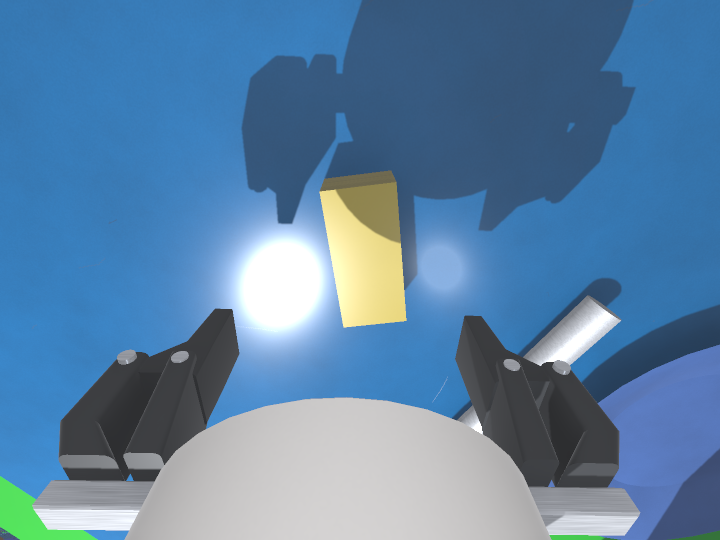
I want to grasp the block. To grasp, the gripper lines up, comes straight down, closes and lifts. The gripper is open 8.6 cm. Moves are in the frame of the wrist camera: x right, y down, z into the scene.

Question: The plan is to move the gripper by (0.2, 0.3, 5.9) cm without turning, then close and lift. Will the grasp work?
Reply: No.

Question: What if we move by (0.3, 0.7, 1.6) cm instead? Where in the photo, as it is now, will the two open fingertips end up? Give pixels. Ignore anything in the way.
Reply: (255, 341) and (454, 346)

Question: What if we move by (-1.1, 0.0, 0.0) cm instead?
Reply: (207, 332) and (431, 338)

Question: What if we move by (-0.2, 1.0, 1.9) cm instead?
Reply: (246, 347) and (441, 352)

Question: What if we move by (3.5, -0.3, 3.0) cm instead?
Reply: (333, 315) and (514, 320)
